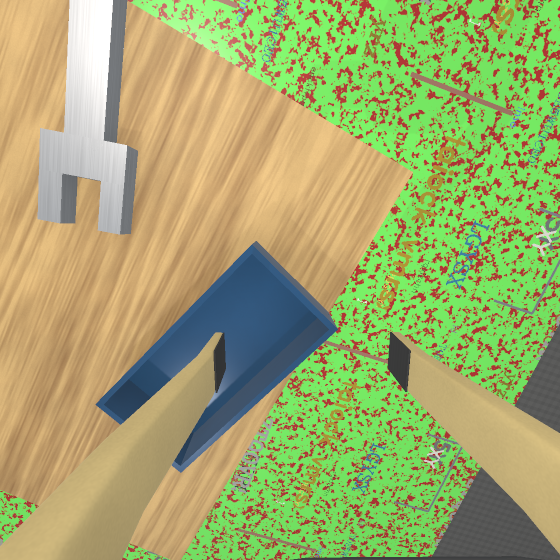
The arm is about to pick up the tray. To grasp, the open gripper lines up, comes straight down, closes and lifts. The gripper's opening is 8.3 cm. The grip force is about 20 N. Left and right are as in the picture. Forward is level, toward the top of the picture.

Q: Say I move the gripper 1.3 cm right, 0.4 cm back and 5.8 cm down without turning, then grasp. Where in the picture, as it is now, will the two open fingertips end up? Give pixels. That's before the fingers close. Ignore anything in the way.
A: [259, 320] and [376, 320]

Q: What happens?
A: It's held firmly, and lifts cleanly.

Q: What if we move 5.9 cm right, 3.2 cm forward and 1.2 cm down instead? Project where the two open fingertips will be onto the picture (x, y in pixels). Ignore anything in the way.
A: [340, 284] and [497, 283]

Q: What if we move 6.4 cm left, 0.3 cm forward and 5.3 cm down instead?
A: [145, 314] and [266, 313]

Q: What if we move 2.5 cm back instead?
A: [227, 394] and [386, 393]

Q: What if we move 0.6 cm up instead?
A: [223, 356] and [393, 355]

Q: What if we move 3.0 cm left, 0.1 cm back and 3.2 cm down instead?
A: [185, 330] and [320, 329]

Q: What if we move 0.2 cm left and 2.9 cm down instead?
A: [230, 330] and [368, 329]

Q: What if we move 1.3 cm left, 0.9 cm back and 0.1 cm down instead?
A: [201, 365] and [361, 364]

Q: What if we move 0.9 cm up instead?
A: [222, 358] and [395, 357]
